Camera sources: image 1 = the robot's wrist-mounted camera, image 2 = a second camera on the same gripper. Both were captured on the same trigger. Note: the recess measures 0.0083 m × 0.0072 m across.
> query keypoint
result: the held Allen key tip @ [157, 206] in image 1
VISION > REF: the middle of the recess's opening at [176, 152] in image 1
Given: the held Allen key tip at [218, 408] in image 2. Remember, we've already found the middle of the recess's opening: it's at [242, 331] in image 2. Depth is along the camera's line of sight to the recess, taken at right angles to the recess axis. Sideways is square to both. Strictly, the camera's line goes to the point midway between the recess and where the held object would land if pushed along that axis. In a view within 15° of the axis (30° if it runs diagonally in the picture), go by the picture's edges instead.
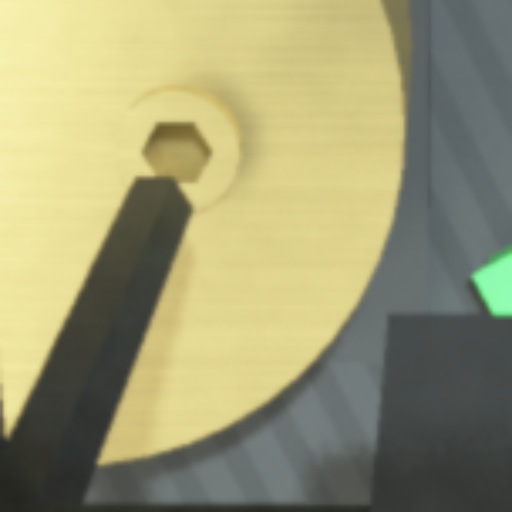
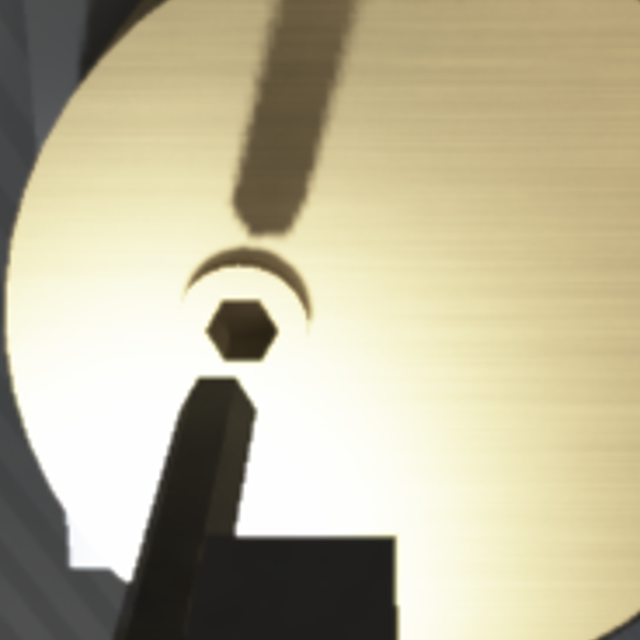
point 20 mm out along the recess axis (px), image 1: [151, 208]
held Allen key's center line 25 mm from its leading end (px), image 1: [118, 296]
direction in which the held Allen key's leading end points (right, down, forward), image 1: [0.03, -0.40, 0.91]
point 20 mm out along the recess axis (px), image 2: [228, 397]
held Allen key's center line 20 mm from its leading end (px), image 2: [200, 486]
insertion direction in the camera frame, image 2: [0.00, -0.46, 0.89]
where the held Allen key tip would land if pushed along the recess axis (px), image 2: [234, 337]
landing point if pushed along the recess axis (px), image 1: [184, 146]

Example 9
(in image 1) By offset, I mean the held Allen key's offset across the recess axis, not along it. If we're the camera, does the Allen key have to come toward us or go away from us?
away from us

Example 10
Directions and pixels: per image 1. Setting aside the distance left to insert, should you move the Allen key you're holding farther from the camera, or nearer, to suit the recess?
Farther

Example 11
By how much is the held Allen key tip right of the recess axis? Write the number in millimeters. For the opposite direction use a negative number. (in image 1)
0

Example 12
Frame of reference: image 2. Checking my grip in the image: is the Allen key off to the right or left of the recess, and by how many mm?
Left, 1 mm

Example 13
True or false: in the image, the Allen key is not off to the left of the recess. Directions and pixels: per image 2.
False

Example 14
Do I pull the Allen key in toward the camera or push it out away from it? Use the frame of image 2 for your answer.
Pull it in toward the camera, 1 mm.
